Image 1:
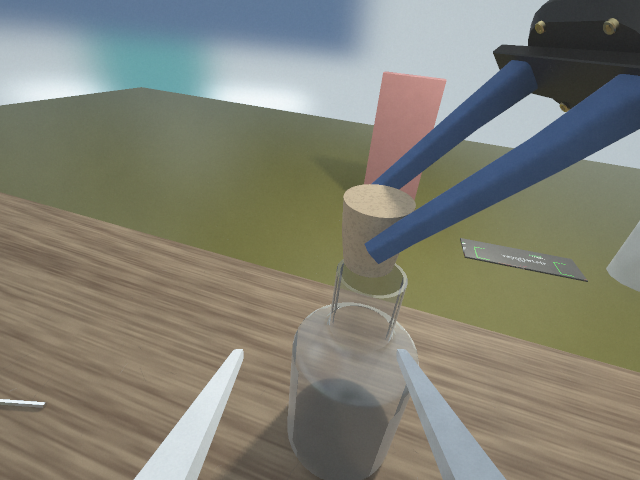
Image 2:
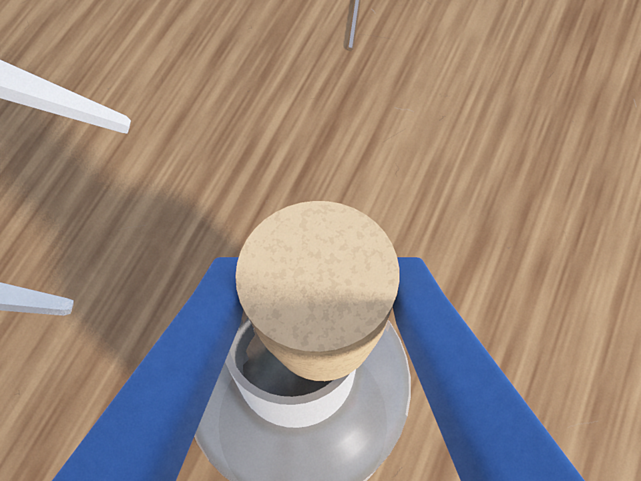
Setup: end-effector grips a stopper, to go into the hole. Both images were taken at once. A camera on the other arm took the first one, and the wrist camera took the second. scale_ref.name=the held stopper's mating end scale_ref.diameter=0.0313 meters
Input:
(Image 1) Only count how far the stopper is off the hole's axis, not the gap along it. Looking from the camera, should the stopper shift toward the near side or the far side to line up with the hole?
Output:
Near side
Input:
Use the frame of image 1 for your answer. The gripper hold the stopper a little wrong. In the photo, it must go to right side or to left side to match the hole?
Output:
Right side
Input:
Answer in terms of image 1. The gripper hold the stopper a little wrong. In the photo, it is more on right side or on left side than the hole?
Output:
Left side
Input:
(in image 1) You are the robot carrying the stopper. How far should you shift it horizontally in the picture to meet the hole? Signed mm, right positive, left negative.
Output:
+3.1 mm
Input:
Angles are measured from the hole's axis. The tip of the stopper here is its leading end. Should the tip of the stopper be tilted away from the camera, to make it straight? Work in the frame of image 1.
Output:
No
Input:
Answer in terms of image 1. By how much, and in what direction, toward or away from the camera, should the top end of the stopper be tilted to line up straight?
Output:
3° away from the camera
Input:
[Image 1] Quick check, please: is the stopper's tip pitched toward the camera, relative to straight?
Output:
No
